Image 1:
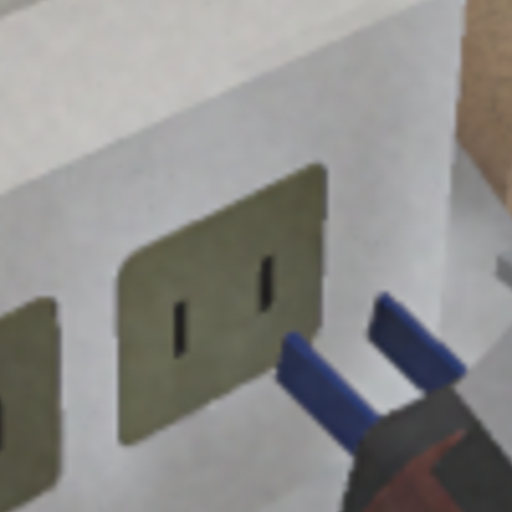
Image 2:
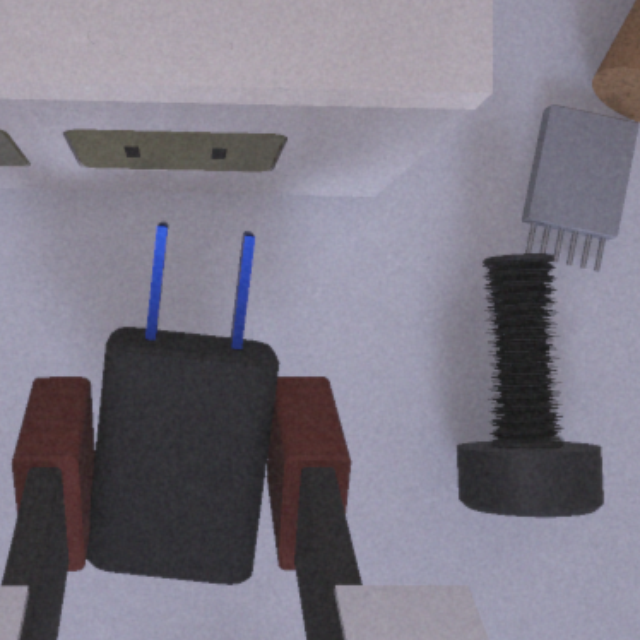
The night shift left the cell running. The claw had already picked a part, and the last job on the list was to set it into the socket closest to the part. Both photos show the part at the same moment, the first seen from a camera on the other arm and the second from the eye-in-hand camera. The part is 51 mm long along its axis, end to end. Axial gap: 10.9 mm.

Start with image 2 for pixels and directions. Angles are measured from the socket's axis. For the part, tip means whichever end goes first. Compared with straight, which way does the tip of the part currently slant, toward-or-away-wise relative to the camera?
Toward the camera

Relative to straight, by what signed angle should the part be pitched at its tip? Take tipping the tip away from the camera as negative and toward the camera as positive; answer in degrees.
-12.3°

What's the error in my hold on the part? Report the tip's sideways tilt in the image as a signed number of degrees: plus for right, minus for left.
5.0°

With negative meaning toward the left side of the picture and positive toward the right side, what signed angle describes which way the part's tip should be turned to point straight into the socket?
-5.0°

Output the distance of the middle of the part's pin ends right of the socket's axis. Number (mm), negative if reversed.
4.7

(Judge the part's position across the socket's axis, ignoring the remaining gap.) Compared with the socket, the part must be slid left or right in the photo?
Left

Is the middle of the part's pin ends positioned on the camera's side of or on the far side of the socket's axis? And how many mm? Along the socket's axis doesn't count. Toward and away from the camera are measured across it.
0.2 mm to the far side
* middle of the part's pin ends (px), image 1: [328, 333]
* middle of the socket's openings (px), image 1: [223, 306]
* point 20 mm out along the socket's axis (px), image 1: [360, 385]
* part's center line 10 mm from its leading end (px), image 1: [389, 392]
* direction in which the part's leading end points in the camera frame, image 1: [-0.61, -0.66, 0.45]
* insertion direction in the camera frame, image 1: [-0.69, -0.47, 0.55]
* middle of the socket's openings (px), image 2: [175, 153]
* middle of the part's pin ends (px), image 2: [206, 227]
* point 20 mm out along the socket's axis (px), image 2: [172, 288]
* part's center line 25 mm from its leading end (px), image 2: [187, 392]
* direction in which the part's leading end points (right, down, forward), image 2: [0.11, -0.98, -0.16]
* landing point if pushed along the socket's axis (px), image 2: [207, 154]
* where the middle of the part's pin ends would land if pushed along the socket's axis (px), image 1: [255, 291]

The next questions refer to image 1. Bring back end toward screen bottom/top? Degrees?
Toward screen top, 12.4°

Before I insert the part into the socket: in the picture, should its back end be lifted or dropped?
Lifted
